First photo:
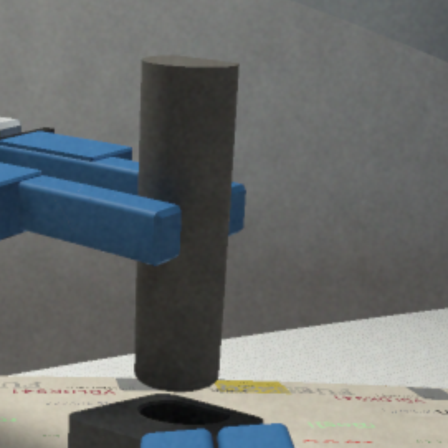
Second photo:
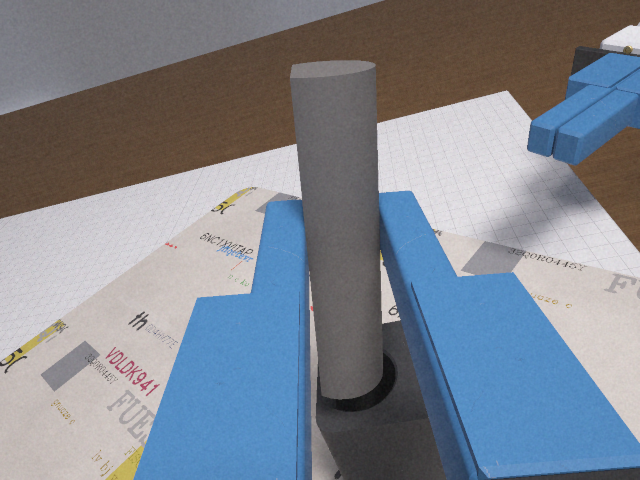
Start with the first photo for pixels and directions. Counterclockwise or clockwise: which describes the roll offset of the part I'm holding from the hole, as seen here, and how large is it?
Counterclockwise, 4.5°.
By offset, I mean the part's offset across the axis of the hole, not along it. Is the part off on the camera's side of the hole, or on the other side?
the other side
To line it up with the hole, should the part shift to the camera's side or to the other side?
the camera's side
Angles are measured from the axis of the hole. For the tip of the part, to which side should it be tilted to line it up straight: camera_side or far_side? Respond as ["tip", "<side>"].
["tip", "camera_side"]
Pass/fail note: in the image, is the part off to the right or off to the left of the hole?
Off to the left
